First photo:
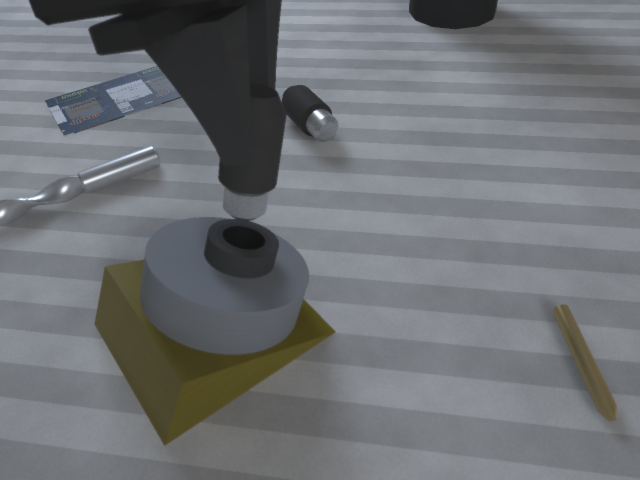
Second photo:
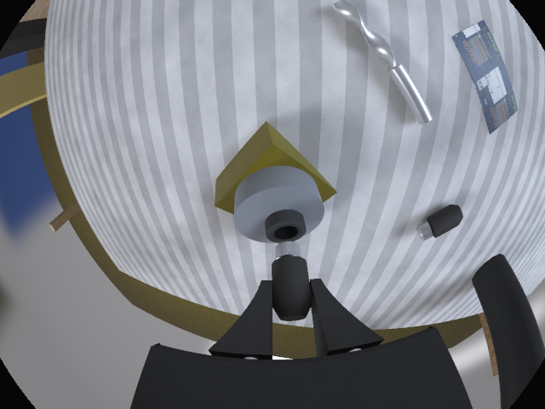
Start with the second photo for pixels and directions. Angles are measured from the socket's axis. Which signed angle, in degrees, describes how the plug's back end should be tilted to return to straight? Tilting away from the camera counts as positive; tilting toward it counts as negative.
+5°
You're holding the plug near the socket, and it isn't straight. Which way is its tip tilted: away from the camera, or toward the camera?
away
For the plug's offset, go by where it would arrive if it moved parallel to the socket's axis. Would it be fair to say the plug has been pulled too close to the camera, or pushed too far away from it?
pulled
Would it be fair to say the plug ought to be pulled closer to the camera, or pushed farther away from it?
pushed
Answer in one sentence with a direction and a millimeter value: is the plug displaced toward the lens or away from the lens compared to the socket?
It is displaced 2 mm toward the lens.
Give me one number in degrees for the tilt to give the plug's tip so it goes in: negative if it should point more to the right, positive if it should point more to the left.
+4°
